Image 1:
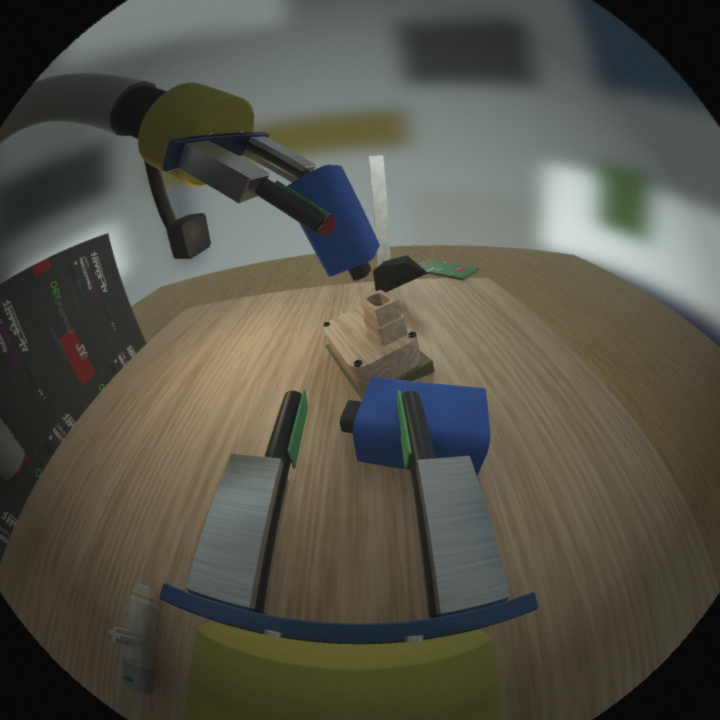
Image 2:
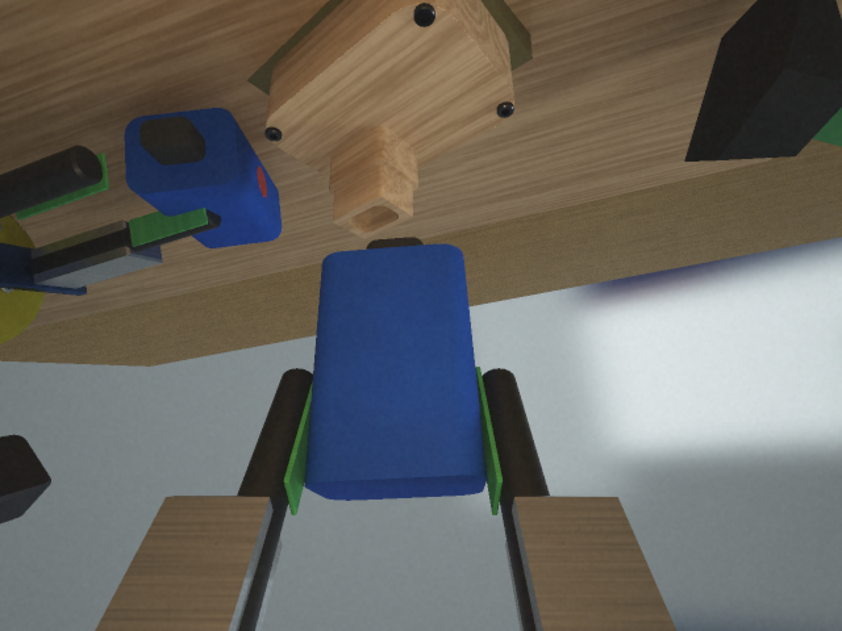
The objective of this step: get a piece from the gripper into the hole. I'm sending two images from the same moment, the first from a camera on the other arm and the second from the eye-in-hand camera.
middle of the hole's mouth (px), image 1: (377, 299)
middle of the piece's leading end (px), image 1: (362, 274)
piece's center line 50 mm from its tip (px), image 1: (330, 209)
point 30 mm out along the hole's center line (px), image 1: (366, 259)
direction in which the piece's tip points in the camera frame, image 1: [0.42, 0.74, 0.52]
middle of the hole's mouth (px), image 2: (372, 219)
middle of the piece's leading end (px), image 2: (395, 248)
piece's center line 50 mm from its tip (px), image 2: (398, 392)
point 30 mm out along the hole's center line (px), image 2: (371, 296)
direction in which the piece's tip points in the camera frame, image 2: [-0.03, -0.87, 0.49]
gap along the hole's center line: 16.5 mm
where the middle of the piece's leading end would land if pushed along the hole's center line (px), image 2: (395, 205)
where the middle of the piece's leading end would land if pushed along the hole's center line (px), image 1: (368, 294)
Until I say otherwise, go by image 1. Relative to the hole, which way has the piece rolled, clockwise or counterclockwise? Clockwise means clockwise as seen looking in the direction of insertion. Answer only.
clockwise
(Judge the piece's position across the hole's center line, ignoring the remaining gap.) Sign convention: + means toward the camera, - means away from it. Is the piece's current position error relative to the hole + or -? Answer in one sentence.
The error is -.
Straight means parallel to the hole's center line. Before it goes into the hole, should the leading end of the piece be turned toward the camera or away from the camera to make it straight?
away
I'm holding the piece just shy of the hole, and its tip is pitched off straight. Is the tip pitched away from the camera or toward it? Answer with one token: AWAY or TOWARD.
TOWARD
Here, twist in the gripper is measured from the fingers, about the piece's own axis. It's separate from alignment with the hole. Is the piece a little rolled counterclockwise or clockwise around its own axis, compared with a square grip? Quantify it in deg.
counterclockwise, 5 degrees
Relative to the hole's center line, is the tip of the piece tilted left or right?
right
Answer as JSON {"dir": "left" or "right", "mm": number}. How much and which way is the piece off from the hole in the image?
{"dir": "left", "mm": 5.4}
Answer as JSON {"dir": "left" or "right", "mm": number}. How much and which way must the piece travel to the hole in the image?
{"dir": "right", "mm": 5.4}
